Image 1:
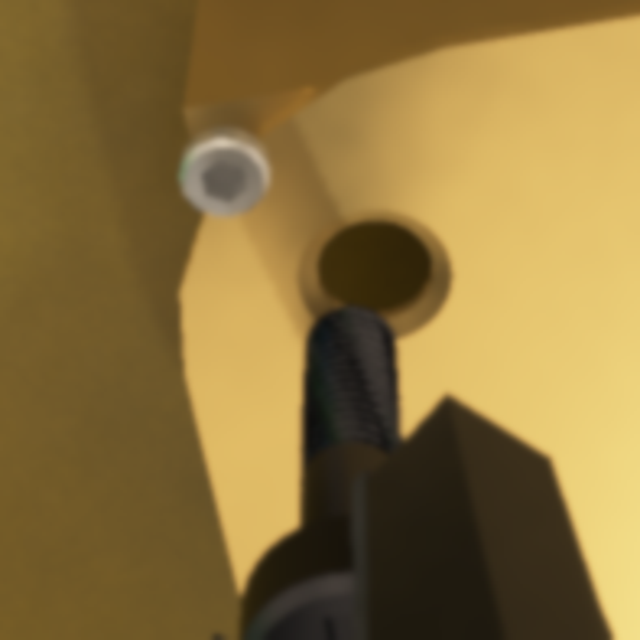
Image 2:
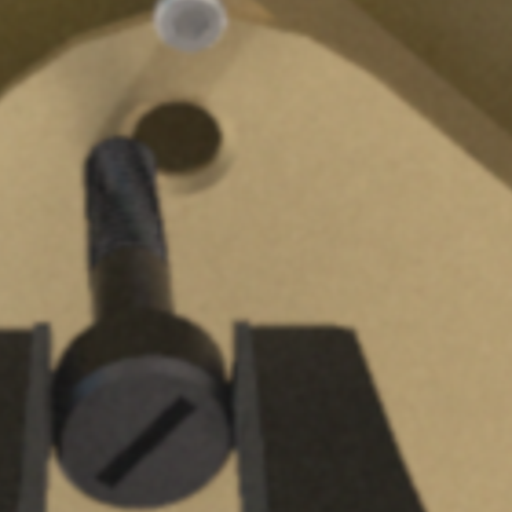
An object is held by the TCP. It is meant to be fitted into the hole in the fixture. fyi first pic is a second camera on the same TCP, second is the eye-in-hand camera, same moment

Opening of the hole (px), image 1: (375,277)
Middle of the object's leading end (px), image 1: (350,345)
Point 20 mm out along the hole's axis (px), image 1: (385,506)
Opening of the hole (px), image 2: (177,145)
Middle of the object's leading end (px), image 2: (118,166)
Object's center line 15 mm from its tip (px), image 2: (130,289)
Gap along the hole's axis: 0 mm
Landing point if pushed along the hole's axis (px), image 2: (118,163)
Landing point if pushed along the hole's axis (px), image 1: (350,341)
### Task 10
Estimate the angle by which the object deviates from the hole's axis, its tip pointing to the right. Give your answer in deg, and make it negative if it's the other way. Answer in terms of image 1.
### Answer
0
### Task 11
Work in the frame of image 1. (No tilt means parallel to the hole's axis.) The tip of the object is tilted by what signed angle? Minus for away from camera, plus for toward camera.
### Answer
-5°
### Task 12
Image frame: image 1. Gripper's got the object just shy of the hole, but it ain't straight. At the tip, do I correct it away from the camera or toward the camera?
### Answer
Toward
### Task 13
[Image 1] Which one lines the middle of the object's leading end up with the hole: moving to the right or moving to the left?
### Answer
Right
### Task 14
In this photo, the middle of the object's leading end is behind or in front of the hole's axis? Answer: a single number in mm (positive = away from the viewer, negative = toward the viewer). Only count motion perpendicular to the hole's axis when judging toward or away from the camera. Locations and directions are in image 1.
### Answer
5
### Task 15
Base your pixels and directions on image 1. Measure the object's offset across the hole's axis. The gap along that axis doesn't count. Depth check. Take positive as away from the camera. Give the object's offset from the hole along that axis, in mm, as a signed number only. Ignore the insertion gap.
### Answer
+5
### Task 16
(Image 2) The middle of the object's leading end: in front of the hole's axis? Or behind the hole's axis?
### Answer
Behind
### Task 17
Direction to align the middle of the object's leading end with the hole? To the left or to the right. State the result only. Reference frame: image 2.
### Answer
Right
